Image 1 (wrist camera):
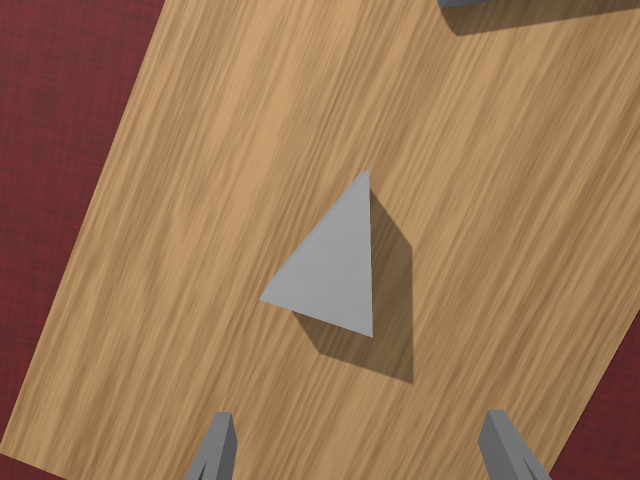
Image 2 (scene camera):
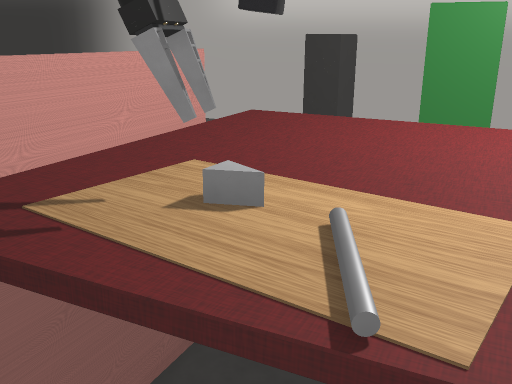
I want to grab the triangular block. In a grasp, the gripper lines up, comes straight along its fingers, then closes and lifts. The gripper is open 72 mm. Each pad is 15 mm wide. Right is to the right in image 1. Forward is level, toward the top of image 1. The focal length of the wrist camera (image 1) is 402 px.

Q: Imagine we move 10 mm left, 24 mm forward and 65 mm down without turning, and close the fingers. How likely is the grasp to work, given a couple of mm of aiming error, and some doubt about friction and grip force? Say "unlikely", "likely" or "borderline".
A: likely
